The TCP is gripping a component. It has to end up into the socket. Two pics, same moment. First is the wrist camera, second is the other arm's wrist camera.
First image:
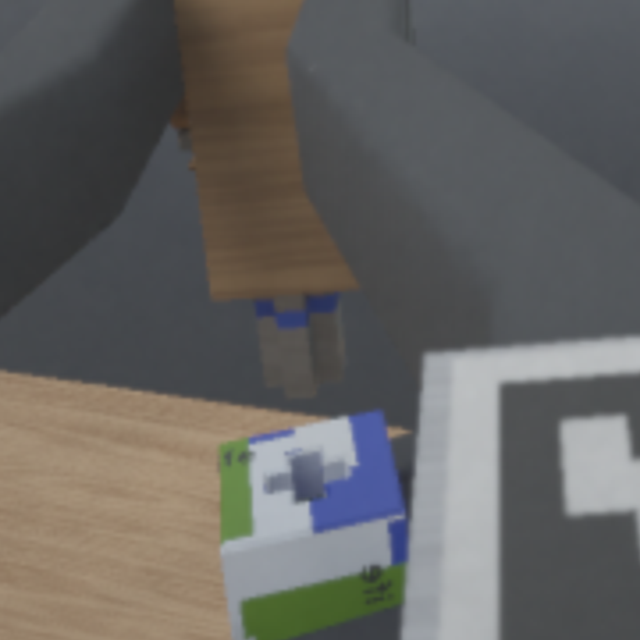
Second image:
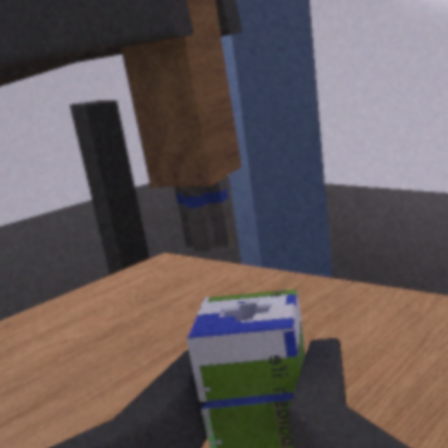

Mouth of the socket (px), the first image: [307, 473]
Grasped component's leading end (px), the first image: [306, 376]
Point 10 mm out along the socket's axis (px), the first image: [294, 369]
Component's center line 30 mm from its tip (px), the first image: [265, 32]
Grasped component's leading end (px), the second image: [211, 244]
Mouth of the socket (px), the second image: [245, 310]
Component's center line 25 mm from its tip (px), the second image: [176, 56]
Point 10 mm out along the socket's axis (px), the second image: [234, 247]
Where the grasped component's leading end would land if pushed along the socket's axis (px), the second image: [224, 314]
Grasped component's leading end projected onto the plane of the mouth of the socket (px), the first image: [320, 493]

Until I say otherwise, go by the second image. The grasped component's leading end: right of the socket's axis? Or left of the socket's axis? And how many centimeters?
Left, 0.32 cm

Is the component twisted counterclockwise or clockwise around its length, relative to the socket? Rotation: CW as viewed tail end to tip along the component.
Clockwise
